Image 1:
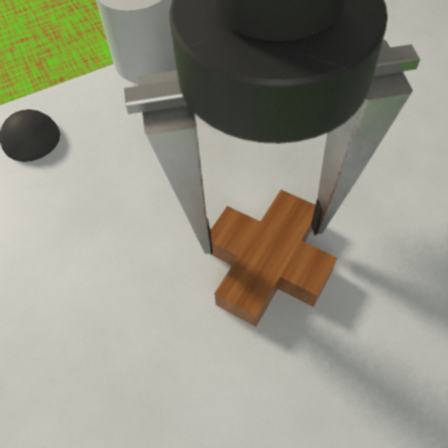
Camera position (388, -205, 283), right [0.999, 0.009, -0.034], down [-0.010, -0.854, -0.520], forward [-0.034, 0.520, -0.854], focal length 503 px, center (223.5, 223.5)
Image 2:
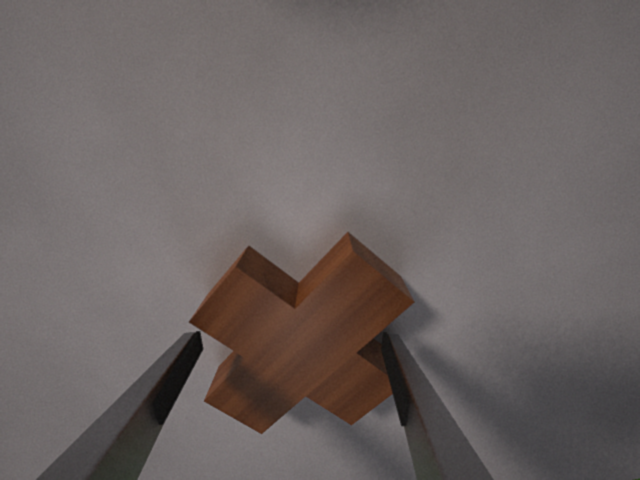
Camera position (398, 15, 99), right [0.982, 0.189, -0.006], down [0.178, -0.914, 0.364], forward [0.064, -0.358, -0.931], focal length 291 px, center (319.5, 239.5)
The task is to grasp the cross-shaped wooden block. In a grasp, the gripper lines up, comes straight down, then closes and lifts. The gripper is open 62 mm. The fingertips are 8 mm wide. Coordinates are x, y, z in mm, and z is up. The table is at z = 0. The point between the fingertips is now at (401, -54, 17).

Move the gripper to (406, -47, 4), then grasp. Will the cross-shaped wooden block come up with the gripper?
No.

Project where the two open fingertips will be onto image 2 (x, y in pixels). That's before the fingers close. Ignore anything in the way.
(231, 302) and (393, 303)

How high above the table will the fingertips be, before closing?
4 mm
